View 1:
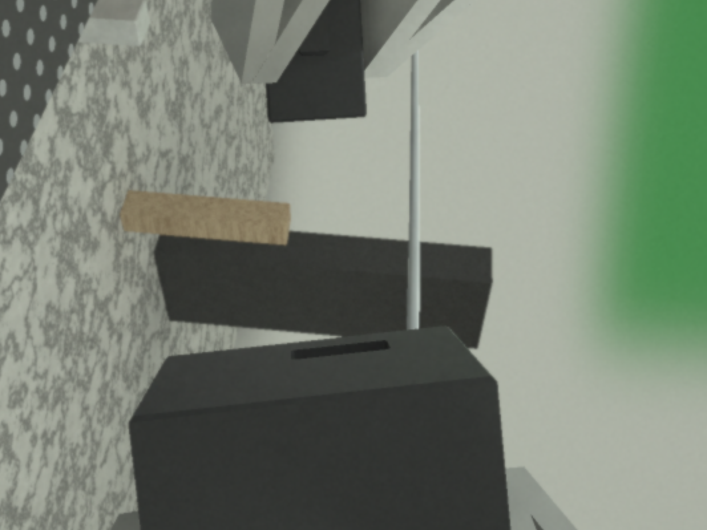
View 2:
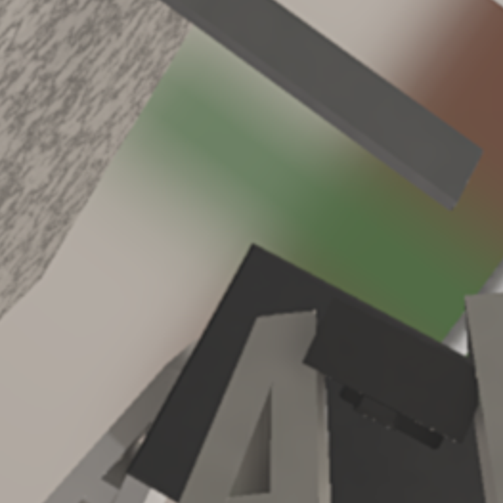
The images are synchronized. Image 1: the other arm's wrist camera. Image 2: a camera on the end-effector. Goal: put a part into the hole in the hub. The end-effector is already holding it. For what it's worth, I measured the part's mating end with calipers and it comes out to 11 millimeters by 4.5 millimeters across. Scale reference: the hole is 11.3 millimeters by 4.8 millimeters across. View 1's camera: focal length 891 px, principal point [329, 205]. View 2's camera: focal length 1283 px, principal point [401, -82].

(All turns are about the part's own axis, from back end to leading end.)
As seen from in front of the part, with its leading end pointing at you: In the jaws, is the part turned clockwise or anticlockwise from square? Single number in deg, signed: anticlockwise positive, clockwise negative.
31
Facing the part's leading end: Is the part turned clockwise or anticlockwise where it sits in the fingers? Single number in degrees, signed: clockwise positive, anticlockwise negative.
-31
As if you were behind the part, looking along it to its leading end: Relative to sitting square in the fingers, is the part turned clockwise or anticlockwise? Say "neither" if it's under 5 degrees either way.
Clockwise
